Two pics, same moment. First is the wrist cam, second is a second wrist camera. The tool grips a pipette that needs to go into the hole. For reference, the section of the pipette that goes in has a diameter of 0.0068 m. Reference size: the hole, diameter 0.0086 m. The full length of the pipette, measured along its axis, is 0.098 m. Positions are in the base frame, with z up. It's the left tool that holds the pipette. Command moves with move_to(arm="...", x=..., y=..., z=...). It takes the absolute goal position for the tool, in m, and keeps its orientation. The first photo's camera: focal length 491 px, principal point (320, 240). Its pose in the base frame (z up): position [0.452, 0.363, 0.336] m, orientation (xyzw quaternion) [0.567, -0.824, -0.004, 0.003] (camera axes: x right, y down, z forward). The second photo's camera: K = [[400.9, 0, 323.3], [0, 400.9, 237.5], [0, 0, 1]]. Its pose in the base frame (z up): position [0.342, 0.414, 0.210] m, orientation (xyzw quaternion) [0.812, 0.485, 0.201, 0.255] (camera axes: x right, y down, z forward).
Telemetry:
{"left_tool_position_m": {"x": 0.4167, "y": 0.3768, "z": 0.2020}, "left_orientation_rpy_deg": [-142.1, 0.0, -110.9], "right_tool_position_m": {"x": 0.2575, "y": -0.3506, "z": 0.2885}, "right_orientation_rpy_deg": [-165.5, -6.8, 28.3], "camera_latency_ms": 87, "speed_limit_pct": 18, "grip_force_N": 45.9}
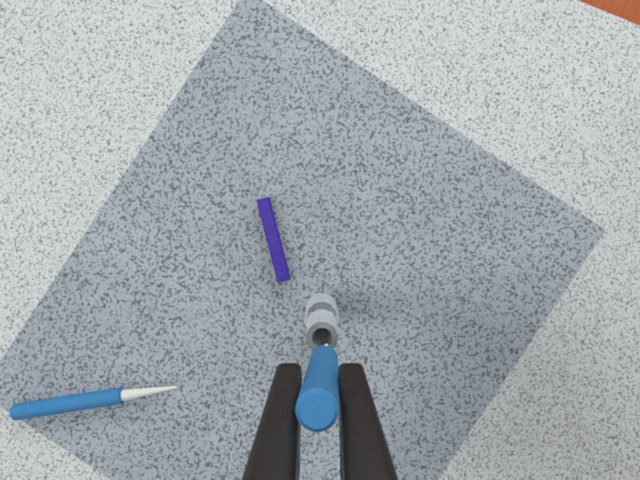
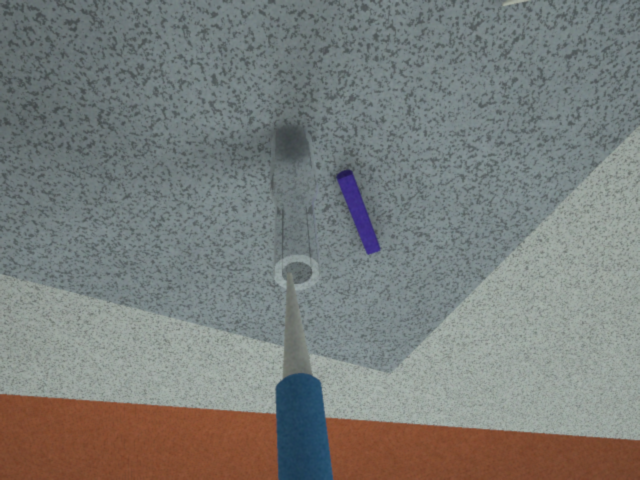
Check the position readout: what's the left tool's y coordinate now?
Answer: 0.3768
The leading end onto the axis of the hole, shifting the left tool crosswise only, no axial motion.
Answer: move_to(arm="left", x=0.4198, y=0.3775, z=0.2020)
